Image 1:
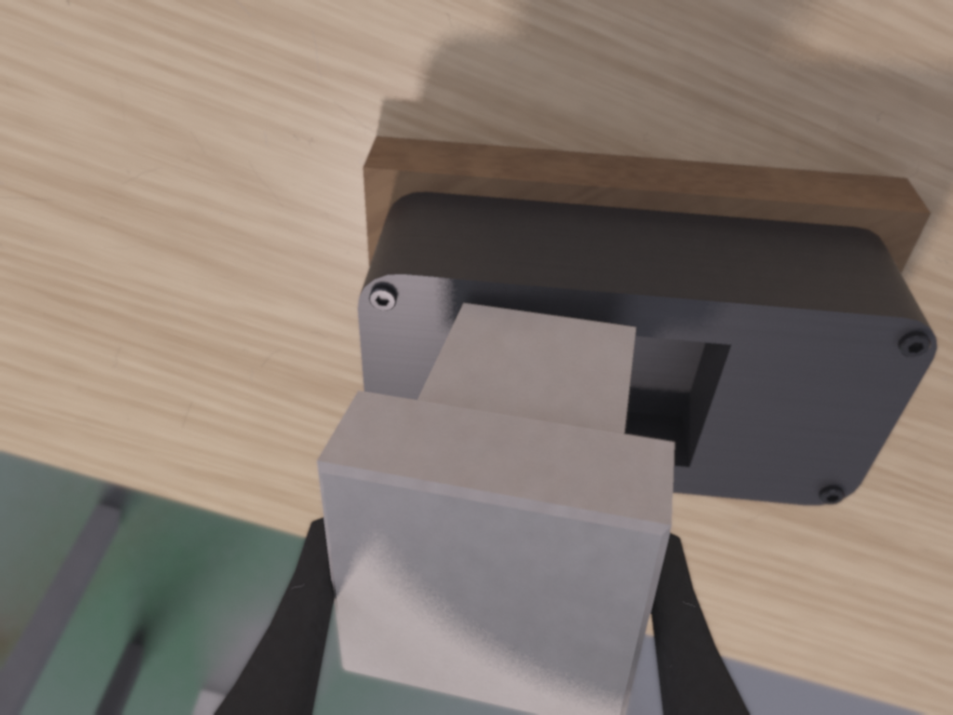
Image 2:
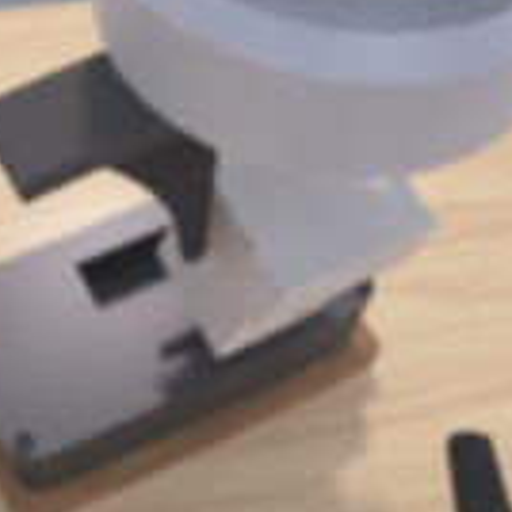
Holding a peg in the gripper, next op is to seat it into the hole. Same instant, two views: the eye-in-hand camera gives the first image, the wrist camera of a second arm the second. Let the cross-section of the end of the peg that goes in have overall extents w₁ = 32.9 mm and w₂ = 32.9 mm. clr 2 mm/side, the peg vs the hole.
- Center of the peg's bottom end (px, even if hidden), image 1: (542, 382)
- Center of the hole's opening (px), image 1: (621, 402)
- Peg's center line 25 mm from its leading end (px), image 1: (520, 464)
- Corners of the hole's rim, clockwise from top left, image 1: (544, 328), (731, 344), (689, 467), (528, 452)
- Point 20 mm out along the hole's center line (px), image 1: (627, 474)
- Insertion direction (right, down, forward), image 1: [0.09, -0.66, 0.75]
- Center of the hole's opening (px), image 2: (163, 291)
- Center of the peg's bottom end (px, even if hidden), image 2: (237, 282)
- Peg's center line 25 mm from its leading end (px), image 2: (267, 240)
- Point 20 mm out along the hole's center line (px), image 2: (167, 256)
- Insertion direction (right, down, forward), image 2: [-0.04, 0.52, 0.85]
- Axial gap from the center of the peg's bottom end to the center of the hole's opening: 5.3 mm
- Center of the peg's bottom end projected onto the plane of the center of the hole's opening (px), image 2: (235, 291)
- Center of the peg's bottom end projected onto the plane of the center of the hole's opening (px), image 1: (543, 365)

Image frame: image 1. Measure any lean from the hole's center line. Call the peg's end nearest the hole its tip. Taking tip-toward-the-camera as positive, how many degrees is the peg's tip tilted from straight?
-8 degrees

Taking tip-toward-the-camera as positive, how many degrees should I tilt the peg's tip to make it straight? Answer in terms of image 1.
8 degrees

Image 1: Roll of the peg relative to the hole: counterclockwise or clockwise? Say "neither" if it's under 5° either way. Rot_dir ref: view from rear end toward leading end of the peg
neither

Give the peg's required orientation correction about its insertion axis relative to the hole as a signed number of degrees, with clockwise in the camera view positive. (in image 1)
2°

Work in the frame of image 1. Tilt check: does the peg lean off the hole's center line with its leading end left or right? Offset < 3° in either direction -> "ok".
Right

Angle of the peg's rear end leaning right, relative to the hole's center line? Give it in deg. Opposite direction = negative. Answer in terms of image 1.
-7

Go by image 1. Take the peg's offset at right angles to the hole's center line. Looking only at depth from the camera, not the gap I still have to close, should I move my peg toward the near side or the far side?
Toward the far side.

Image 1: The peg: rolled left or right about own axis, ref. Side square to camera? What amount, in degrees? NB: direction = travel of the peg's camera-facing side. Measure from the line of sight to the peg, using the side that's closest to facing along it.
8° left
